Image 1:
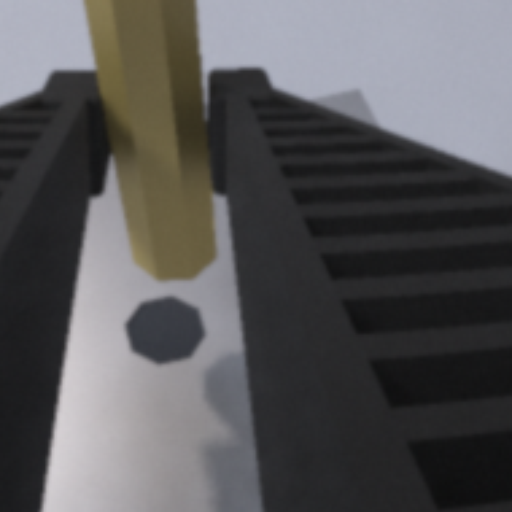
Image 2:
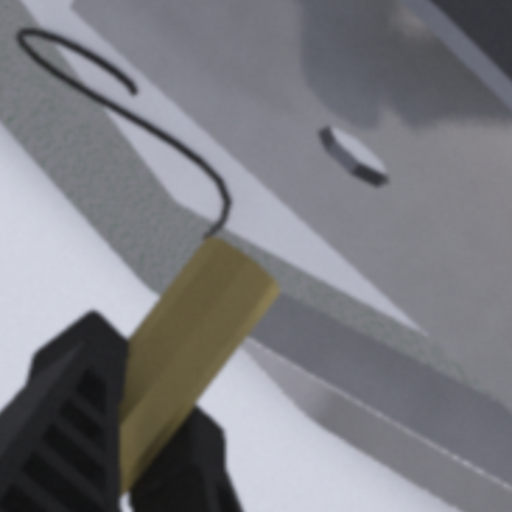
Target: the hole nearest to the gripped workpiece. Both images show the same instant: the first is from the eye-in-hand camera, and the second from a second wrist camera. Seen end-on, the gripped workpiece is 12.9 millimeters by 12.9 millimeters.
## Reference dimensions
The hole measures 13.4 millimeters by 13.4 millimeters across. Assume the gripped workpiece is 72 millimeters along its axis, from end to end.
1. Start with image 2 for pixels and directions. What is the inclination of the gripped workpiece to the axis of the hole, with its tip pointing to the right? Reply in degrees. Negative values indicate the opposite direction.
-3
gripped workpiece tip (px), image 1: (175, 246)
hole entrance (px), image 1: (165, 329)
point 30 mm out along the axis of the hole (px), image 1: (157, 229)
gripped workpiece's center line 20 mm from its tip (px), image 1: (163, 165)
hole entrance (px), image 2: (353, 157)
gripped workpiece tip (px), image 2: (244, 263)
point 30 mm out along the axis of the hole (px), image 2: (233, 302)
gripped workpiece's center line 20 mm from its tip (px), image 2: (163, 368)
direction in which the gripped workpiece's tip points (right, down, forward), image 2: [0.60, -0.75, 0.28]
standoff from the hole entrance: 24.5 mm
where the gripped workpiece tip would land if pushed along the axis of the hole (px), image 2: (341, 146)
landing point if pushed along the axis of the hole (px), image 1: (179, 325)
